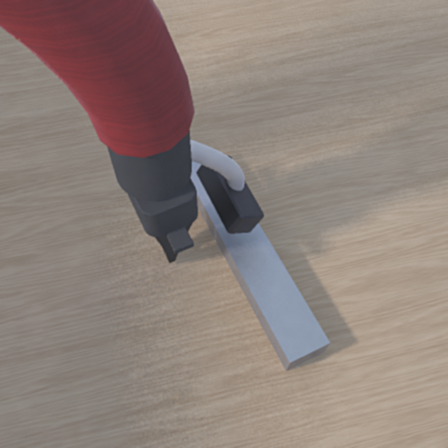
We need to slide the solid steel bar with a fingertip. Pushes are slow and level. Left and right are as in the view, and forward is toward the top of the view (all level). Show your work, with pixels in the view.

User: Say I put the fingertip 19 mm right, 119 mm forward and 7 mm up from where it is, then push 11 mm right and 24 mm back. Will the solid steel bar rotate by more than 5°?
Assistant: Center of mass: [247, 250]
Path: [194, 149] to [204, 169]
Looking along the push, its line passes 1 mm left of the center of mass.
That leaves almost no lever to turn it.
Answer: No.
